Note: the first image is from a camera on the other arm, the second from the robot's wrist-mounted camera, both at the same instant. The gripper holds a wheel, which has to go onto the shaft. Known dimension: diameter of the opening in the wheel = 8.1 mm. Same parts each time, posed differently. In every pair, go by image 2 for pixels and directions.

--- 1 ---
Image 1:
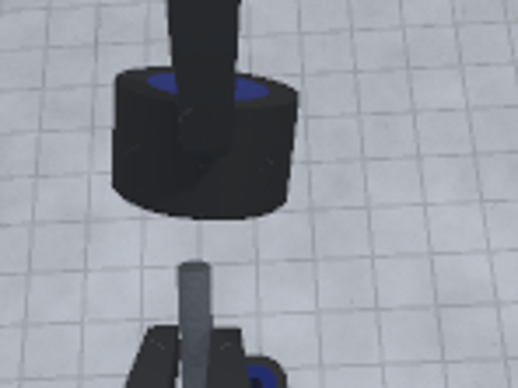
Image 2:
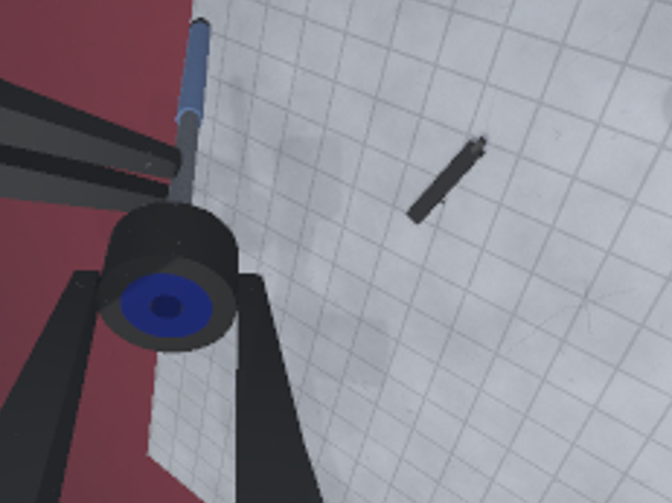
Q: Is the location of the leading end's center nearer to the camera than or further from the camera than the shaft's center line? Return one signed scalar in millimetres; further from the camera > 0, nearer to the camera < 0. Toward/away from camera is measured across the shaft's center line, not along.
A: 1.5

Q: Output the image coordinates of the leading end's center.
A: (174, 251)

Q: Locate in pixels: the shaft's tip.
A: (178, 213)

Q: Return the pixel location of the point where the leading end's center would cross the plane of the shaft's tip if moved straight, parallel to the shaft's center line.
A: (177, 217)

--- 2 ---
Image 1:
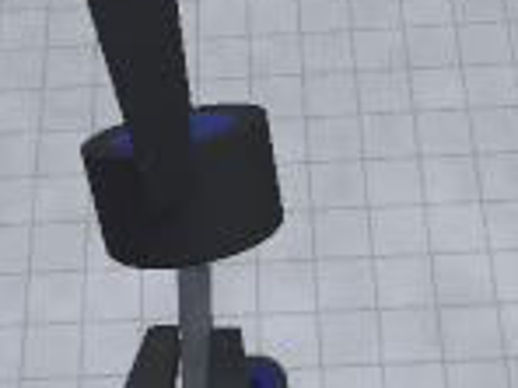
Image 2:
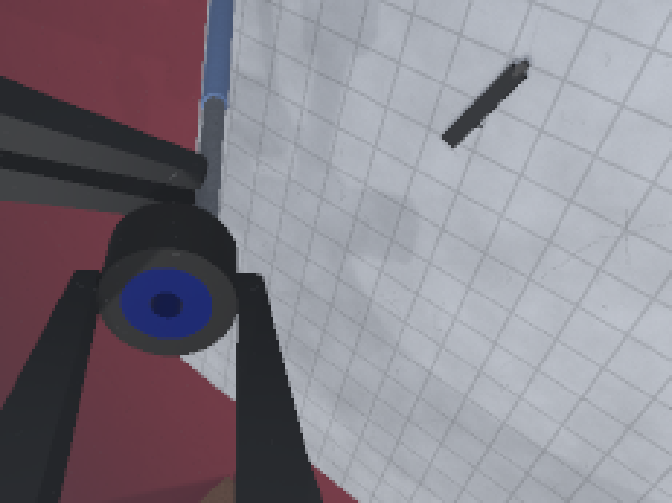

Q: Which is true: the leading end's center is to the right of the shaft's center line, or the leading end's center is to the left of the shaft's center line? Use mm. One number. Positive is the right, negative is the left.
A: -7.9

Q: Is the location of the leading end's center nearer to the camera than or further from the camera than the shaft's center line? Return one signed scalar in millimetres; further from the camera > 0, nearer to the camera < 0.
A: 1.1

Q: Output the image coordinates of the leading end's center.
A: (172, 254)

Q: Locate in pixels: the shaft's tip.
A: (204, 229)

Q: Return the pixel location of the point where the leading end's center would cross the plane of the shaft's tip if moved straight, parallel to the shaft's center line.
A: (175, 229)

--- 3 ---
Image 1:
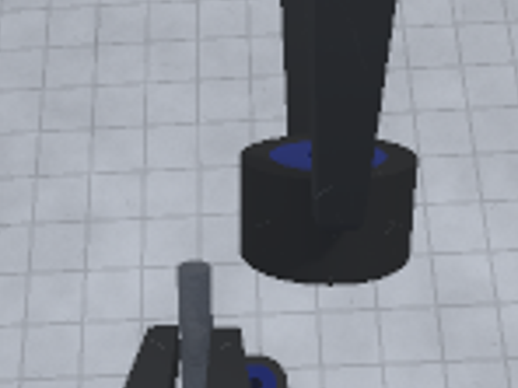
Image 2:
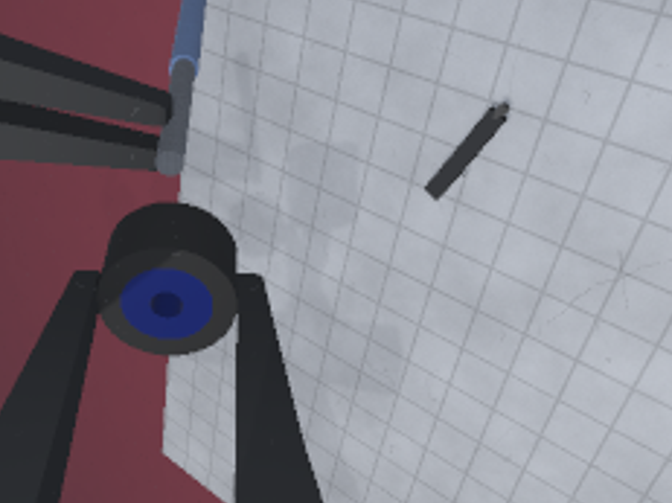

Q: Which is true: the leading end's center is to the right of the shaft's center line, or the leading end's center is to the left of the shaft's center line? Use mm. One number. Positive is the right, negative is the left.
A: 3.8

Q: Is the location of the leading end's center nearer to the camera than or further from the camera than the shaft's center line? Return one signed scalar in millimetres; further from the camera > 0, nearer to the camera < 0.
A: 26.0

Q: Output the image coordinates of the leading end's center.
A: (172, 254)

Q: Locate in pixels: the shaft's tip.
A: (169, 163)

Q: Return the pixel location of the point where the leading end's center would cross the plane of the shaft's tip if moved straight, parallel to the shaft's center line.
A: (173, 250)
